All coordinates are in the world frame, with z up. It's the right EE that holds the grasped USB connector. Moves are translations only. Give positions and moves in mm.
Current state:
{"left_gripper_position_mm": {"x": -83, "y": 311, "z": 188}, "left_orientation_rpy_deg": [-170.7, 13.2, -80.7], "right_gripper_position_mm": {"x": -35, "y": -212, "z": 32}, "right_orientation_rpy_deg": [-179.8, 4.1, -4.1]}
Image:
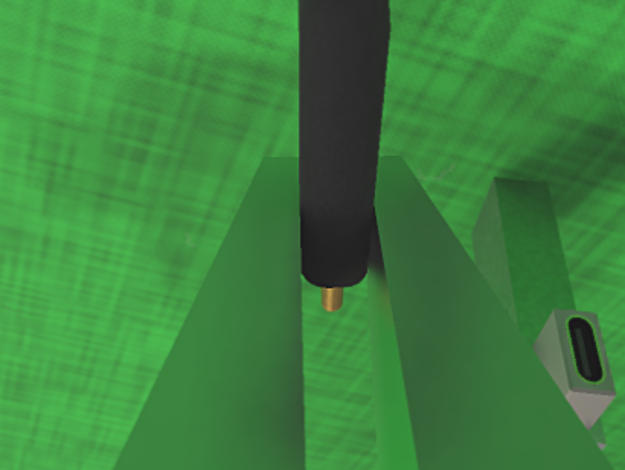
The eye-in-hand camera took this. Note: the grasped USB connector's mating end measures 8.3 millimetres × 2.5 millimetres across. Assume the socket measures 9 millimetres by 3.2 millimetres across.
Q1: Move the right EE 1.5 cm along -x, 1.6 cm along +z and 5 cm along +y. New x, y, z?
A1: {"x": -50, "y": -162, "z": 48}
